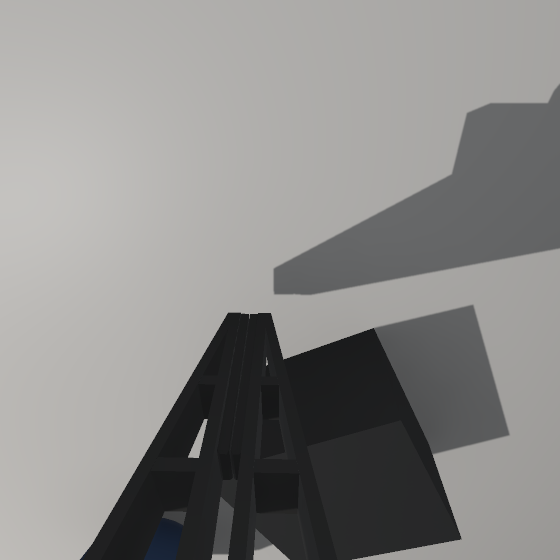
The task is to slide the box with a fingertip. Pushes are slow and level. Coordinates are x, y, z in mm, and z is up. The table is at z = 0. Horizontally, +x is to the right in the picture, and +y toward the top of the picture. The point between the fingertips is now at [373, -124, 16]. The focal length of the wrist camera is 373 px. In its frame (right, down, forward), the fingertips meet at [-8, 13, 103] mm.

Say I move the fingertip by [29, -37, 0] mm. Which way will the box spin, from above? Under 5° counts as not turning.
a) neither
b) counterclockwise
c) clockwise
c
